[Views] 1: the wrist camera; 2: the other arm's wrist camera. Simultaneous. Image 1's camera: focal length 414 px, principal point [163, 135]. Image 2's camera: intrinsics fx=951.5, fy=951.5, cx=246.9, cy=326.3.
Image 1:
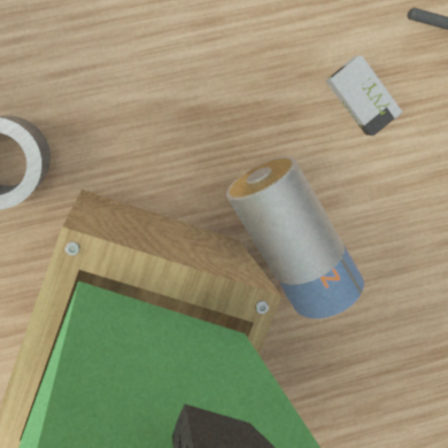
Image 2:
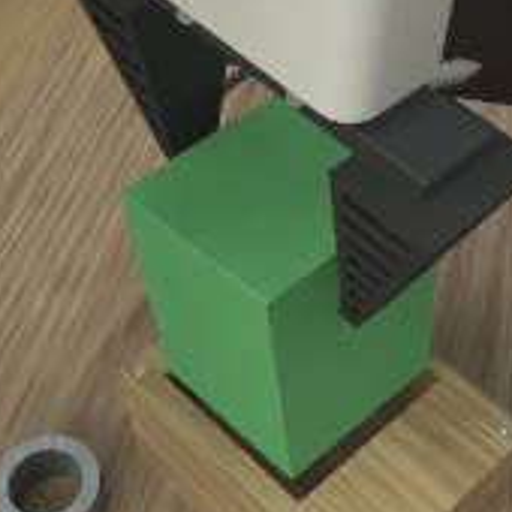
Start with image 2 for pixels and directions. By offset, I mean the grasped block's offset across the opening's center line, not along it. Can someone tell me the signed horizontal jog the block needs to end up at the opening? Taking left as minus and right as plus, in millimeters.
+1.1 mm
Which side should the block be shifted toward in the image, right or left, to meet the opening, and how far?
Right, 1.1 mm
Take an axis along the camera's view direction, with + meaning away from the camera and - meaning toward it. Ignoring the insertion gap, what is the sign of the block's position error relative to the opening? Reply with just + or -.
-
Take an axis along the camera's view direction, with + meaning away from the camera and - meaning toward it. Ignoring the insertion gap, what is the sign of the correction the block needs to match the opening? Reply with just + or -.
+
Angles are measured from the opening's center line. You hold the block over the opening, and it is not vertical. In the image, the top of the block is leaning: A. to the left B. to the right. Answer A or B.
A
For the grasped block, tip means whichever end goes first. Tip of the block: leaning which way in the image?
Right
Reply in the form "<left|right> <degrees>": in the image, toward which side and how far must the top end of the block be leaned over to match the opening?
right 4
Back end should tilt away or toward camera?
toward
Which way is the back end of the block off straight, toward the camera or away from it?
Away from the camera, by 4°.
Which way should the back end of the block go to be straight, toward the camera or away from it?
Toward the camera, by 4°.
